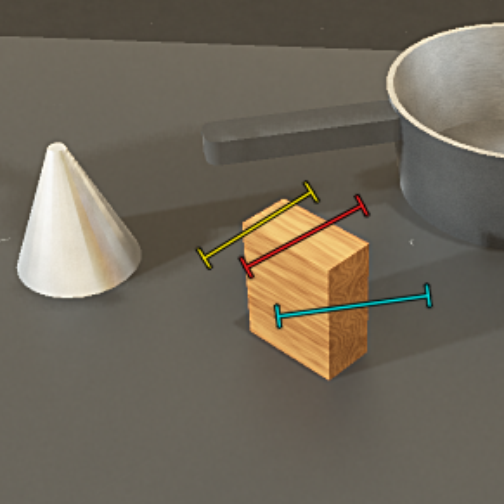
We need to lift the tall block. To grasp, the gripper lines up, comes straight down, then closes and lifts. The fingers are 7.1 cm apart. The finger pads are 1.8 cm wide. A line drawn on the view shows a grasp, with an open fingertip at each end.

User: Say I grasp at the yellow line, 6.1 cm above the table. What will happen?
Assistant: It's held firmly, and lifts cleanly.
